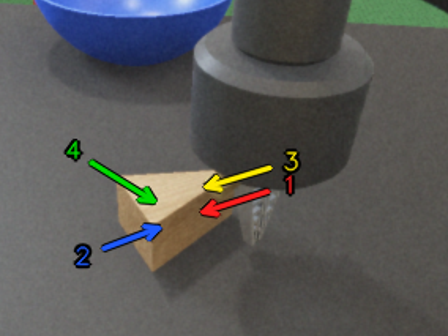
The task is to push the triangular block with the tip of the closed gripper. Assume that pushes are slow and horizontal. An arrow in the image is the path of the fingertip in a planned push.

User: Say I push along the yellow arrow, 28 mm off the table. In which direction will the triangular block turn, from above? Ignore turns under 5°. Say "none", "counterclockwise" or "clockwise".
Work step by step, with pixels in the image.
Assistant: The push goes from [269, 167] to [206, 186].
In the image, it goes mostly left.
The center of mass is at [169, 212]. Projected to the push's height, it's at [169, 198].
The push's line passes through the center of mass.
Pushing left, through the center of mass, slides it with almost no turn.
Answer: none
